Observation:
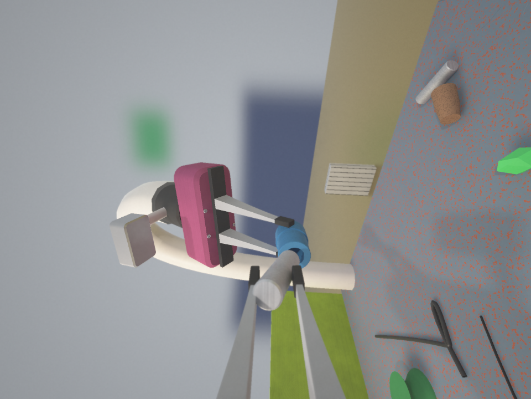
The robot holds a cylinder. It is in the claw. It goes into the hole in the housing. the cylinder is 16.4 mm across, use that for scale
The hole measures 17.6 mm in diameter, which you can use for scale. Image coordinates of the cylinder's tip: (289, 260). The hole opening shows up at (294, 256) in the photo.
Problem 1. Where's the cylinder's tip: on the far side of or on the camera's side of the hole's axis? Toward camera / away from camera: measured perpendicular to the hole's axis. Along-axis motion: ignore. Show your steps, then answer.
Leading end at (289, 260), hole at (294, 256)
Gap along the axis ≈ 23.0 mm
Pushed straight in, it lands at (287, 245)
Its miss has a component of 11.6 px towards the camera
Scale that way ≈ 1.0 px/mm
Offset = 11.6 / 1.0 = 11.6 mm
Final answer: camera's side

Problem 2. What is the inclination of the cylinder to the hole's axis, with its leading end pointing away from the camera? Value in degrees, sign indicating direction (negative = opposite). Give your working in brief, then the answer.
Leading end at (289, 260)
50 mm back along its center line: (273, 284)
If it were straight, that would be at (295, 308)
The difference has a component of 21.9 px towards the camera
At about 1.43 px/mm, that's 21.9 / 1.43 = 15.3 mm
Its back end leans asin(15.3 / 50) = 18° that way, so its leading end points away from the camera
Final answer: 18

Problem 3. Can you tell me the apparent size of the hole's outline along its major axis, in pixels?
20 px

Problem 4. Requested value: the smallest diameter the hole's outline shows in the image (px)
17 px

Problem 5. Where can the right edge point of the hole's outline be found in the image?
(304, 255)

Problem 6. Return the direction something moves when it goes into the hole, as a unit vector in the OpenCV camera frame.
[0.02, -0.31, 0.95]

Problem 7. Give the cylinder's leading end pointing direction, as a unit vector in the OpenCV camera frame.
[0.28, -0.03, 0.96]

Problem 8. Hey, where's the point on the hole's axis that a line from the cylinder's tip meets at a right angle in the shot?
(297, 272)
